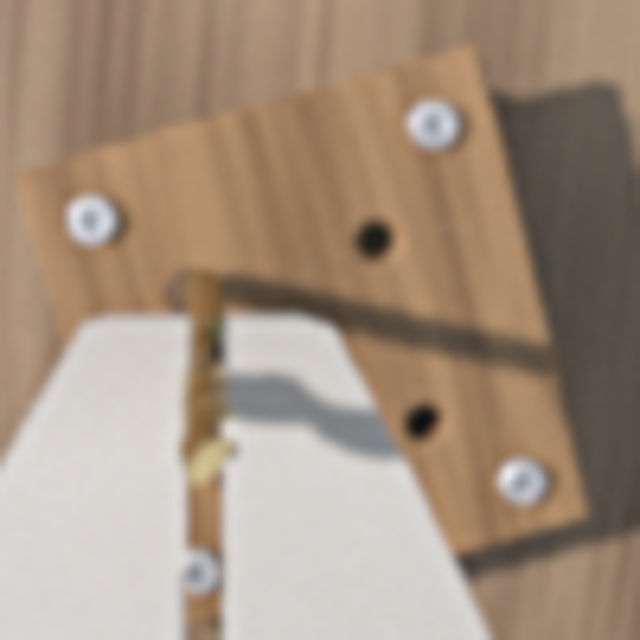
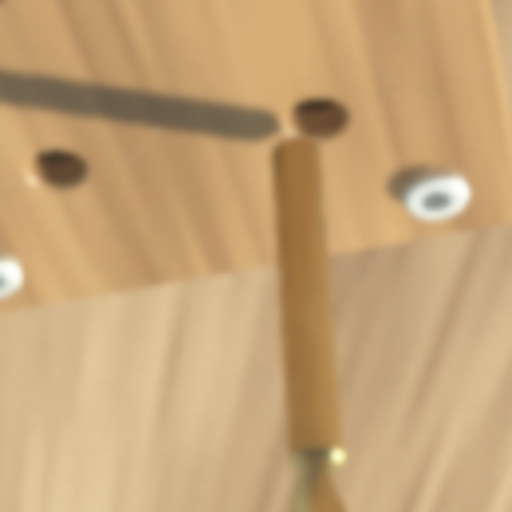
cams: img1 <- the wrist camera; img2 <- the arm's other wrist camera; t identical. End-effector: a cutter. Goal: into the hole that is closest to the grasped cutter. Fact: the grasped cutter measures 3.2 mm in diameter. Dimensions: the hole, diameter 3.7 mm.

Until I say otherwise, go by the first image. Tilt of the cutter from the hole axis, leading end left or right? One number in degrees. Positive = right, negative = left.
-0.5
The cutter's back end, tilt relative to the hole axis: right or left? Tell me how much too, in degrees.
0.5 degrees right
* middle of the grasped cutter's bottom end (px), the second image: [295, 150]
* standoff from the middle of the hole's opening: 1.6 mm
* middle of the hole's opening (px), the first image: [188, 293]
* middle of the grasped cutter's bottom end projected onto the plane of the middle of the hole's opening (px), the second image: [293, 131]
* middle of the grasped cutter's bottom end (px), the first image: [203, 285]
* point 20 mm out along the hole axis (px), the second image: [338, 377]
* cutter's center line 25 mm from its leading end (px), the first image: [205, 347]
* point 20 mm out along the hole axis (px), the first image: [185, 342]
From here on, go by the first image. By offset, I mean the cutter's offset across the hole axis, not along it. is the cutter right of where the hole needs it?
yes
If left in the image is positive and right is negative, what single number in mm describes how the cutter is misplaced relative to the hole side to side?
-1.3 mm
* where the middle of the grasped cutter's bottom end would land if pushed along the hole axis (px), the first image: [203, 282]
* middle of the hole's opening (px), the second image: [316, 120]
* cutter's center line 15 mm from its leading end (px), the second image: [308, 341]
